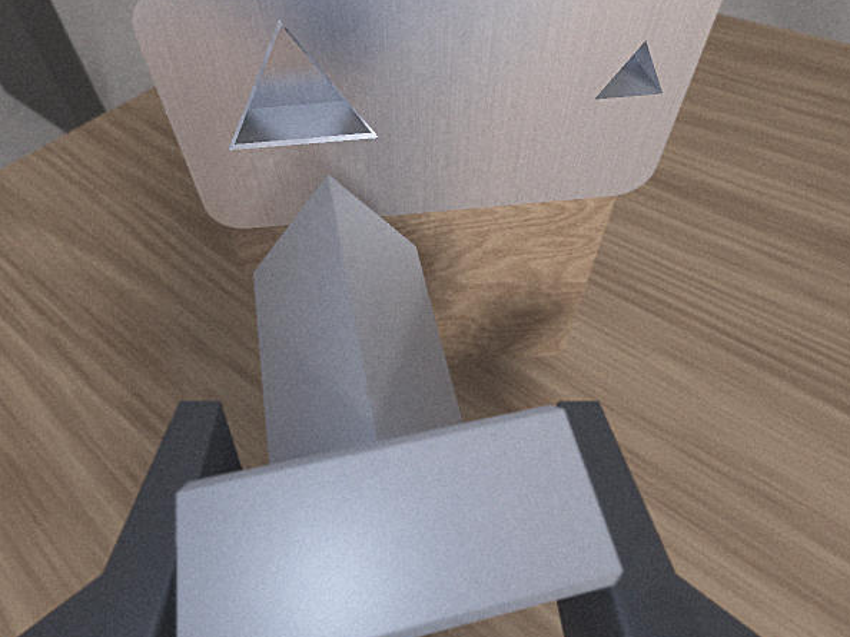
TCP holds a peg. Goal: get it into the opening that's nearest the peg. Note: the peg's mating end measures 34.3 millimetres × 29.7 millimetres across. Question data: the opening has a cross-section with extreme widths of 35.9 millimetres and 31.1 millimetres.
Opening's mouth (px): (296, 107)
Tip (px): (333, 235)
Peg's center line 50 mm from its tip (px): (385, 524)
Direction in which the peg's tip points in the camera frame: [-0.20, -0.83, 0.52]
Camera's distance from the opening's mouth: 14.0 cm
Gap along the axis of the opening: 43 mm
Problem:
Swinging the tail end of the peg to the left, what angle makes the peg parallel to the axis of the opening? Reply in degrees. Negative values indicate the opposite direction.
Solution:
8.8
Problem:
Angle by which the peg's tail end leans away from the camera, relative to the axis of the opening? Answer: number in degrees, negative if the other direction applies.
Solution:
11.7
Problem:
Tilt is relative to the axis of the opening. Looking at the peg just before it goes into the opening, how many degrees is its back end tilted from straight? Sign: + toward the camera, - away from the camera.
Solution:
-11.7°
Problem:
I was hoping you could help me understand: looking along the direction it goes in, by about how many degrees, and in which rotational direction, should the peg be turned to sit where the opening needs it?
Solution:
3.0° counterclockwise
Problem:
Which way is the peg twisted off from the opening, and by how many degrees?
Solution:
Clockwise, 3.0°
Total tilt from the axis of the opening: 14.6°
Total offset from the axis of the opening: 9 mm
